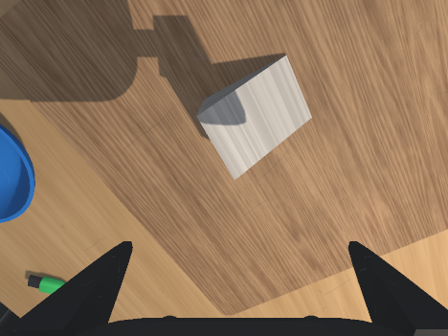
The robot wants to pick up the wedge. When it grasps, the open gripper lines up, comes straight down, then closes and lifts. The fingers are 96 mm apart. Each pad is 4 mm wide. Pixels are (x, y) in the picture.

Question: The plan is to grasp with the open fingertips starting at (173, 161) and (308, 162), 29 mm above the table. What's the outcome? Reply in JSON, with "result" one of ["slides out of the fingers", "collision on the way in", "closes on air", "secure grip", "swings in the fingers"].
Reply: {"result": "slides out of the fingers"}
